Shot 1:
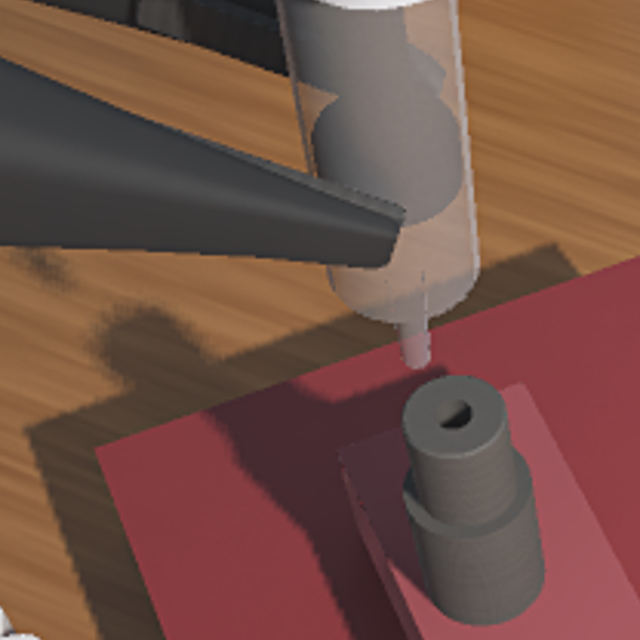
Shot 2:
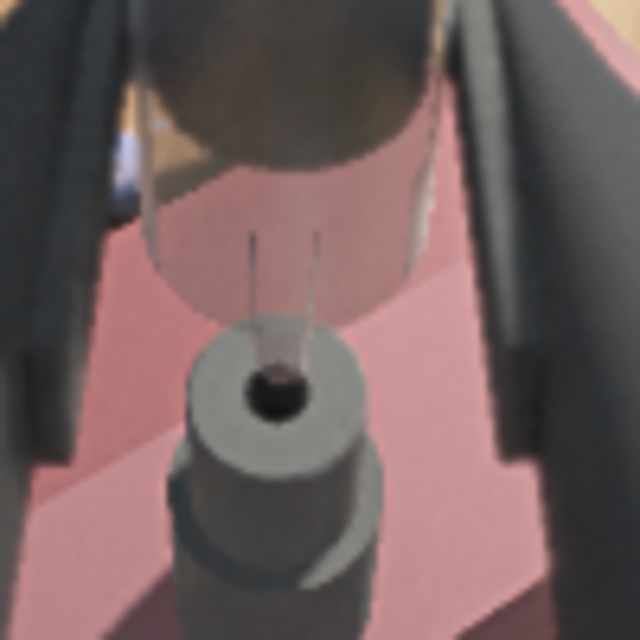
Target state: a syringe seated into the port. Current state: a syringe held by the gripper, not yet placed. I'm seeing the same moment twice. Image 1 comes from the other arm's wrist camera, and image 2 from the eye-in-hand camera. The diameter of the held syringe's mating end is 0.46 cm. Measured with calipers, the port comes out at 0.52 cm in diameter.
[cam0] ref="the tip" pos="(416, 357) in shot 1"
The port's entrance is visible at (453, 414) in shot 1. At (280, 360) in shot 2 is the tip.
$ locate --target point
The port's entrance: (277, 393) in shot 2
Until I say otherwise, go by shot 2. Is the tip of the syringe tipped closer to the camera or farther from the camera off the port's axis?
closer

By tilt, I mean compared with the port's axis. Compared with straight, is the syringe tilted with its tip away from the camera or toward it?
It's tilted with its tip toward the camera.

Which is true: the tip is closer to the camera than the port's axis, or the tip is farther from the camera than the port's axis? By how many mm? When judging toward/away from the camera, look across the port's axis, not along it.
3 mm closer

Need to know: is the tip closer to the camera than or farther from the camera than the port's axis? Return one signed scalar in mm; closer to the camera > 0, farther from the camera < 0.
3
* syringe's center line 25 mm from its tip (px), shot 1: (398, 227)
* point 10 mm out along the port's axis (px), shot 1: (444, 367)
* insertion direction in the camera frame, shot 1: [0.00, 0.53, 0.85]
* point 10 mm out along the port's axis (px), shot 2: (277, 329)
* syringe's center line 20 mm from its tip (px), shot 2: (285, 197)
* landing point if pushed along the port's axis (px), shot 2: (279, 435)
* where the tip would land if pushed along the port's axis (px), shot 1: (428, 413)

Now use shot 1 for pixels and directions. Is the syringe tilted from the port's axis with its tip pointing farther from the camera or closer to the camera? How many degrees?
1.5 degrees farther
